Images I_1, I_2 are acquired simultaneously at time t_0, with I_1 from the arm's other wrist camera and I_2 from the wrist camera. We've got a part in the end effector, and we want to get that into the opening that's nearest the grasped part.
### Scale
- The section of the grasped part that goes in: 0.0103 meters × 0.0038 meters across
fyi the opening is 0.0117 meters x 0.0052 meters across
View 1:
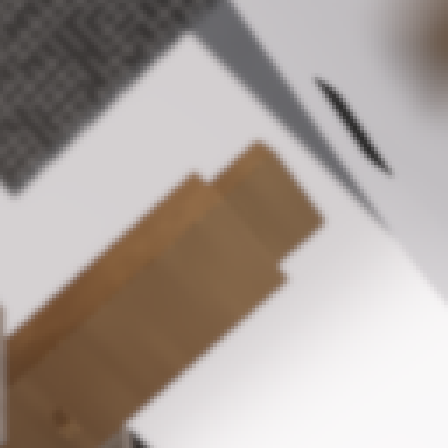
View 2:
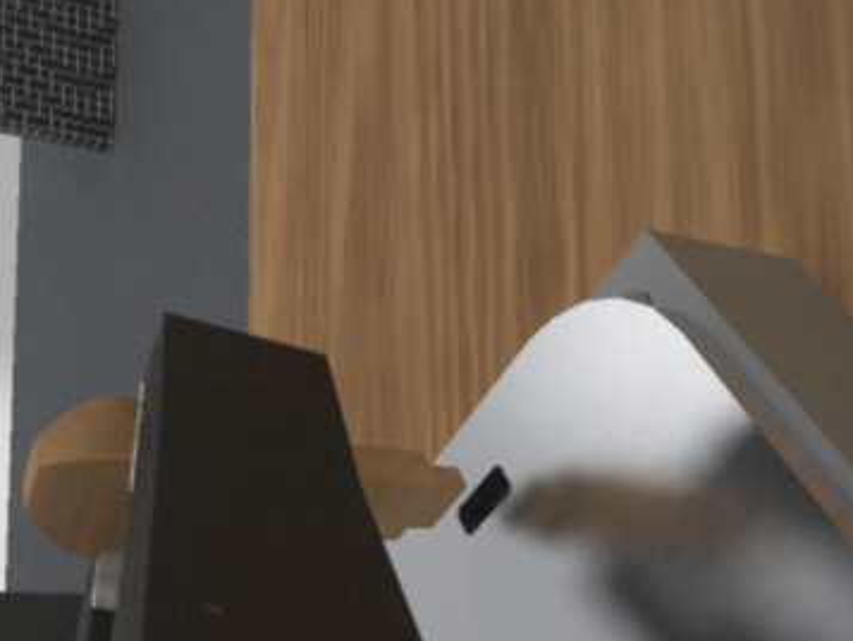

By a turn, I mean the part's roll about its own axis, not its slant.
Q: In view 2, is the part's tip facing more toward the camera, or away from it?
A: Away

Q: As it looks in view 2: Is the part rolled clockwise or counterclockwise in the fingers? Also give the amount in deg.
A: 7 degrees clockwise

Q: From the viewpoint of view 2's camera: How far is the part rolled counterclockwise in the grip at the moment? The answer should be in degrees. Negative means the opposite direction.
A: -7
